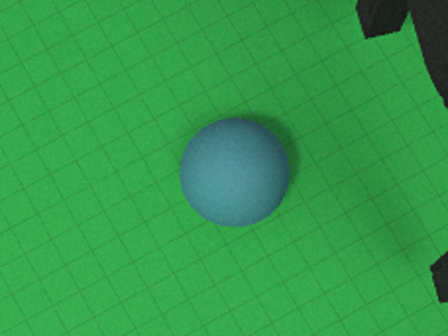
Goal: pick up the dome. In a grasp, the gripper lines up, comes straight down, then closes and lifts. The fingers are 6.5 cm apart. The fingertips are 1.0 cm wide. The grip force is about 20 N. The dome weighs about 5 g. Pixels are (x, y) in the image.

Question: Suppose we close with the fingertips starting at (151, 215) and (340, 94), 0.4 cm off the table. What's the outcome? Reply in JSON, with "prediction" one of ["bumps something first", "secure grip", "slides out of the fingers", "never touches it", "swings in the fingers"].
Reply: {"prediction": "secure grip"}
